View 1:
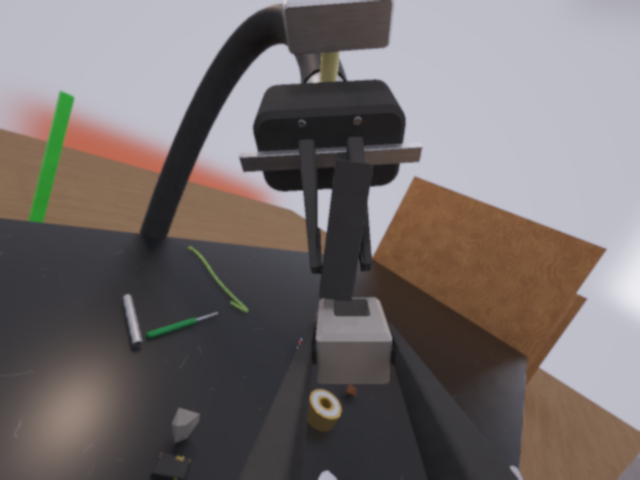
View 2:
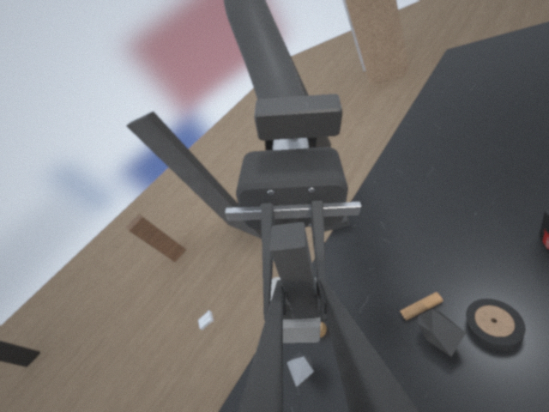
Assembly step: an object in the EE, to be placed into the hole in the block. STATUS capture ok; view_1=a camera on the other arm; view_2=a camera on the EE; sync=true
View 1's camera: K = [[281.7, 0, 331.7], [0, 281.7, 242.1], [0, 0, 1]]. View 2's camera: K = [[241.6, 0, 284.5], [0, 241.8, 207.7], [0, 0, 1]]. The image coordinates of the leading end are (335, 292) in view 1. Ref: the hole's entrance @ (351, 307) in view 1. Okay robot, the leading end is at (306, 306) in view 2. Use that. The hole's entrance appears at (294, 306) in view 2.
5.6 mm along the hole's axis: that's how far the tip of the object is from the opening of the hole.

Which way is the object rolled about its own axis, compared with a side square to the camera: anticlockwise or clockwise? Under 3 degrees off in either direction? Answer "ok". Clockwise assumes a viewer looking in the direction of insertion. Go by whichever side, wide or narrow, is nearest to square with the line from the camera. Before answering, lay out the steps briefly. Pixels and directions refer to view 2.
Across its leading end, its midline runs from (293, 307) to (319, 305)
Square to the camera, that would run from (293, 309) to (318, 302)
So it's rolled about 12° clockwise
So: Clockwise

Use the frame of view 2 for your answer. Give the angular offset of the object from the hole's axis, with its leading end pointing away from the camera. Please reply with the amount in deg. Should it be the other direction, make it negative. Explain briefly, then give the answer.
If it were straight, the object would be seen about 29° from end-on
It's seen about 29° from end-on
Its tail end leans 29 - 29 = 0°
So: 0

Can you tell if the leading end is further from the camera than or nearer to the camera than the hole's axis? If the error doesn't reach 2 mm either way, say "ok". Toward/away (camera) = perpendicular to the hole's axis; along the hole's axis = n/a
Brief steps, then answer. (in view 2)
View 2: leading end at (306, 306), hole at (294, 306)
View 1: leading end at (335, 292), hole at (351, 307)
Let g be the gap along the axis, d the offset away from view 2's camera, and s the offset to the right in view 2
s ≈ 7.2 mm
In view 2 it looks -0.4 mm out along the axis: 0.48 g + 0.87 d - 0.04 s = -0.4
In view 1 it looks 6.2 mm out along the axis: 0.88 g - 0.48 d - 0.04 s = 6.2
Solving: g = 5.6 mm, d = -3.2 mm
So: Nearer

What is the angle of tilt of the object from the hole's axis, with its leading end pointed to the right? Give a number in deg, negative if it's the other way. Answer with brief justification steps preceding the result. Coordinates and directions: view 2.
Leading end at (306, 306)
50 mm back along its center line: (290, 247)
If it were straight, that would be at (305, 246)
The difference has a component of 14.4 px to the left
At about 2.29 px/mm, that's 14.4 / 2.29 = 6.3 mm
Its tail end leans asin(6.3 / 50) = 7° that way, so its leading end points to the right
So: 7
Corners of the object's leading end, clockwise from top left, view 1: (320, 283), (350, 287), (352, 302), (318, 298)
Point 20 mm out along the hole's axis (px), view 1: (352, 265)
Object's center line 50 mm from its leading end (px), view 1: (351, 181)
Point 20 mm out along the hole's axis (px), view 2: (292, 287)
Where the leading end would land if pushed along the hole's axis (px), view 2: (306, 311)
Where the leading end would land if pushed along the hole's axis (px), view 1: (335, 303)

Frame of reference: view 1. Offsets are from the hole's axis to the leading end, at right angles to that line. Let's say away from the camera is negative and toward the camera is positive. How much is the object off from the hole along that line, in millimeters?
-2.8 mm

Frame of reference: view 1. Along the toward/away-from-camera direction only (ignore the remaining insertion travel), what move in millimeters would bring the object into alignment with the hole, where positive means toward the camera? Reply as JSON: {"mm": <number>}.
{"mm": 2.8}

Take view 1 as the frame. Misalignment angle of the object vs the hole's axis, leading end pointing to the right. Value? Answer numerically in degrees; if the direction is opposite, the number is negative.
-7

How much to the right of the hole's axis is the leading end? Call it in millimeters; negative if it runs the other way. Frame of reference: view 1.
-7.3

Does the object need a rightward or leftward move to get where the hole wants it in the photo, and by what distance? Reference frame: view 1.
Rightward, 7.3 mm
